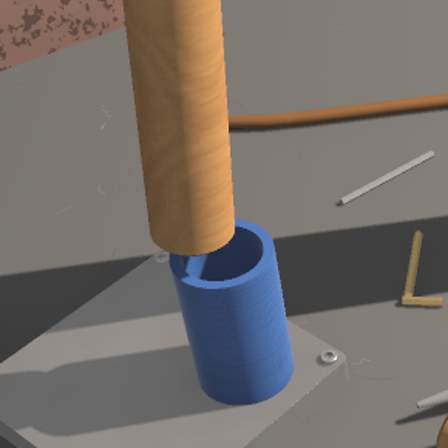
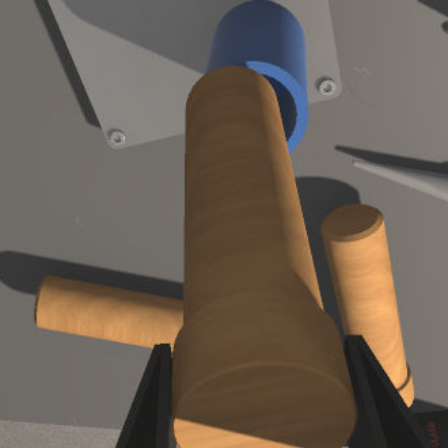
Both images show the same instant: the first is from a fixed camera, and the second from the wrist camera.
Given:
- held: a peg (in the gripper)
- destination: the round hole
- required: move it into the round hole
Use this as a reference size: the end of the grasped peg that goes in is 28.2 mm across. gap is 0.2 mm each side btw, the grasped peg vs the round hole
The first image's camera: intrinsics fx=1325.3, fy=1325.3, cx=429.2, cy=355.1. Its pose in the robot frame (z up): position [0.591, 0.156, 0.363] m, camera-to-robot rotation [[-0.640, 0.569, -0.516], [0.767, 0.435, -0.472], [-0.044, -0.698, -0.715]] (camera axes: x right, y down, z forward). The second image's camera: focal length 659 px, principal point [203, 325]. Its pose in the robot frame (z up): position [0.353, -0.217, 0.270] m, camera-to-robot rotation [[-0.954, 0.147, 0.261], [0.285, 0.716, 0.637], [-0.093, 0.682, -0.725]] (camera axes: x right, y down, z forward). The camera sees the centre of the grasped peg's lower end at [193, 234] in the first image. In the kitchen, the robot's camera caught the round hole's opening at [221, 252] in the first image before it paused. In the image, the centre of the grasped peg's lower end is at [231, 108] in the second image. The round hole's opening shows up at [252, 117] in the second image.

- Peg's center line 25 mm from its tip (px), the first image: [187, 172]
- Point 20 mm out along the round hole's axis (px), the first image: [212, 207]
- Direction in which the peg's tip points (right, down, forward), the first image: [-0.05, 0.74, 0.67]
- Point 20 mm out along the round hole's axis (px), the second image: [249, 147]
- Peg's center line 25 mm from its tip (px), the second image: [235, 148]
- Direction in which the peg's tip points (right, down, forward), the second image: [-0.02, -0.69, 0.73]
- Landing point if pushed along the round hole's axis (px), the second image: [232, 98]
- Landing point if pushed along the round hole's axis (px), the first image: [196, 250]
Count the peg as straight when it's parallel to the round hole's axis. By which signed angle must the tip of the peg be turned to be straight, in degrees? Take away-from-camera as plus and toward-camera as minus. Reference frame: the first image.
+2°
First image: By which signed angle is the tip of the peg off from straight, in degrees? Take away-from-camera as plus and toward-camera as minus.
-2°
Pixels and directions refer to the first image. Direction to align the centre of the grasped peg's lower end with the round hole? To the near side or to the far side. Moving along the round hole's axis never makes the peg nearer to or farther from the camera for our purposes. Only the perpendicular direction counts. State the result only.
Near side
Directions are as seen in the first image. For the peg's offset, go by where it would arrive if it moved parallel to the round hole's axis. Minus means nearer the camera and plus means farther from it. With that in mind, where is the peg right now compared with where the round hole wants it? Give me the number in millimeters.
+3.6 mm
